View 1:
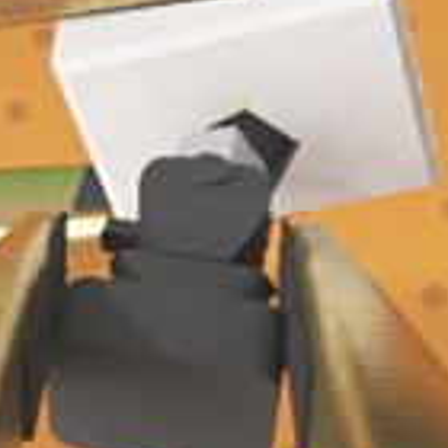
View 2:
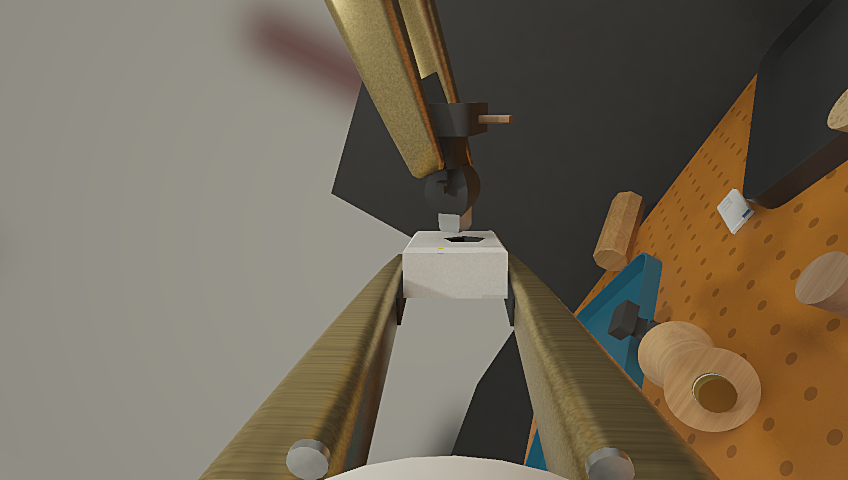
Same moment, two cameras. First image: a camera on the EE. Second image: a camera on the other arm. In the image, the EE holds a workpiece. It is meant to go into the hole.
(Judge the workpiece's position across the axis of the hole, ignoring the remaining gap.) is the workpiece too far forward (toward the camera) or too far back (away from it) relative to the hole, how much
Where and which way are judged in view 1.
too far forward, 3.3 mm
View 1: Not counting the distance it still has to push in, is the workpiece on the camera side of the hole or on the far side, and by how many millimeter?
On the camera side, 3.3 mm.
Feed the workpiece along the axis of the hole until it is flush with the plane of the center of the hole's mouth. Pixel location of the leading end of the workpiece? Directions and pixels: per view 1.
(220, 136)
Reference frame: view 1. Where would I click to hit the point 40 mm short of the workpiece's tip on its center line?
(162, 397)
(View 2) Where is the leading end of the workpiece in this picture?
(453, 229)
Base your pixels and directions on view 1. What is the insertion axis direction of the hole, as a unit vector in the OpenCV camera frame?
[0.05, -0.63, 0.77]
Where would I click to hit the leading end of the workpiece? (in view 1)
(220, 154)
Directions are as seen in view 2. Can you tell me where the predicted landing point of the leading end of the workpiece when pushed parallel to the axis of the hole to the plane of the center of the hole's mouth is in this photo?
(453, 239)
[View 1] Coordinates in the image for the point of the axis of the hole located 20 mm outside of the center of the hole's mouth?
(243, 260)
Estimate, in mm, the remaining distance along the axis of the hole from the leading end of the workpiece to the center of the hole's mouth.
3.8 mm
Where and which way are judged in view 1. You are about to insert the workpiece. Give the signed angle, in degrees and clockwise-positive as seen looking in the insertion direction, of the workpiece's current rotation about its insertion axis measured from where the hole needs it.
+18.3°
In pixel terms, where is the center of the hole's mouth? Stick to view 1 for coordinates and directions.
(241, 155)
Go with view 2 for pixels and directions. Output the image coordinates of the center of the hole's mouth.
(464, 239)
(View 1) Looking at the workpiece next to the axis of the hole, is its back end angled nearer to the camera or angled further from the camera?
Further
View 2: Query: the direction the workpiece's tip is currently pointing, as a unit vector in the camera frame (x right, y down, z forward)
[0.03, 0.95, 0.30]
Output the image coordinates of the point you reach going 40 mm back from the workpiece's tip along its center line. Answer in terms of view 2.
(452, 109)
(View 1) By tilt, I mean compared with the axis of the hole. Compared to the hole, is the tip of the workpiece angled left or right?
Right.
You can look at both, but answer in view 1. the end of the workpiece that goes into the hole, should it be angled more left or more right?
left
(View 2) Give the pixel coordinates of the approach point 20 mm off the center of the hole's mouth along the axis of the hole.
(464, 182)
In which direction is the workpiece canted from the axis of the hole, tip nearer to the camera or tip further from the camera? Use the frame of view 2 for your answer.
Further
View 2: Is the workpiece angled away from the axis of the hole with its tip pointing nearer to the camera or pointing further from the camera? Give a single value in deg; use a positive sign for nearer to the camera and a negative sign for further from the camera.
-9.2
